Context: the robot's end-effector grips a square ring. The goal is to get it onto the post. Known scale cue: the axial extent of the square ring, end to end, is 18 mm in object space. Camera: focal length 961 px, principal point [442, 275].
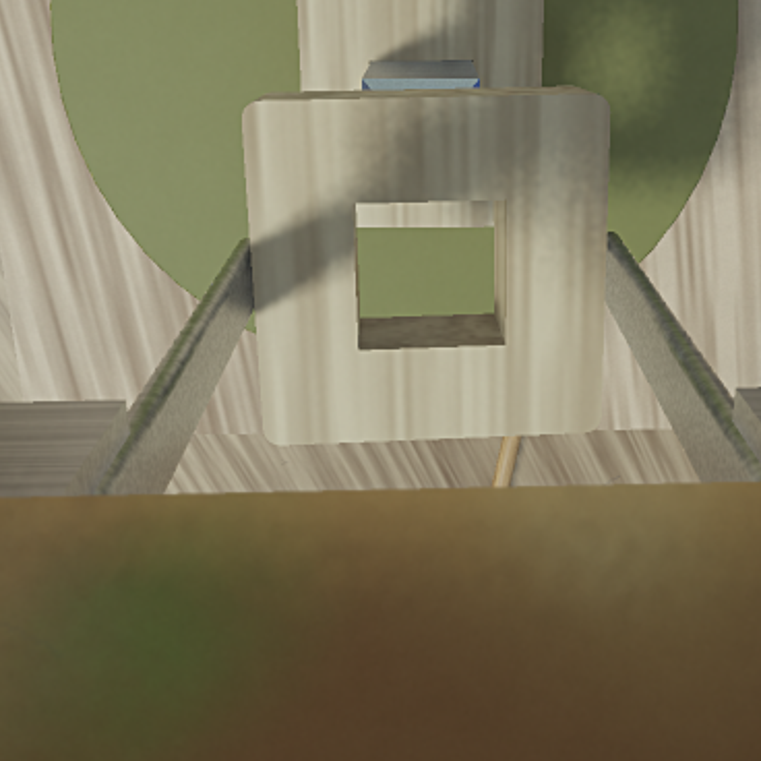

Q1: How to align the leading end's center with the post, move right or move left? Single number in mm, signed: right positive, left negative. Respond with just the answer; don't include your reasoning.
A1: -1
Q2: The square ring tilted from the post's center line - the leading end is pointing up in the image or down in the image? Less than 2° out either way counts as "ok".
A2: Down
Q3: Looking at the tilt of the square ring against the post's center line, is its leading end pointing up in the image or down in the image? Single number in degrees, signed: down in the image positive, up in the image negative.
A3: +3.2
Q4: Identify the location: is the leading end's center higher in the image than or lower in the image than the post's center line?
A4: Lower
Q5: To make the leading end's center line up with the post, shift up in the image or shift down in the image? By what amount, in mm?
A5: Up, 15 mm
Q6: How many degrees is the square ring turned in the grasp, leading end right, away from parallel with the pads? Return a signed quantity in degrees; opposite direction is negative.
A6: -2.6
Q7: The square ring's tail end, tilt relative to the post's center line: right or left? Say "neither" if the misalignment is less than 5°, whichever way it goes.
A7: neither
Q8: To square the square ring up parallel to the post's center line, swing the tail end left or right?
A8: Left
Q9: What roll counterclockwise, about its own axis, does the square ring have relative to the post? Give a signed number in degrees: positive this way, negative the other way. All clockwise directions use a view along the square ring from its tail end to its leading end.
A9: +0.6
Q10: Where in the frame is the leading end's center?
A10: [426, 250]
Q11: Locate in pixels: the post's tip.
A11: [421, 138]
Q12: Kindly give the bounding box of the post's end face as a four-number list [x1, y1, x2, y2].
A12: [371, 89, 470, 186]
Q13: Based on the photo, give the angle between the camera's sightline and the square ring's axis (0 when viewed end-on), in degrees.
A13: 13.9°
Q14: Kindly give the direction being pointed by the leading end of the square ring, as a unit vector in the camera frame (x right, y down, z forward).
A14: [-0.06, -0.26, 0.96]
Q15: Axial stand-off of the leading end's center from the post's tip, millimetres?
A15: Unclear from nearly end-on: probably 23 to 44 mm. A look from the side would help.
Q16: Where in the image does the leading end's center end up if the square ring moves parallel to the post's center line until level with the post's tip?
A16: [425, 207]
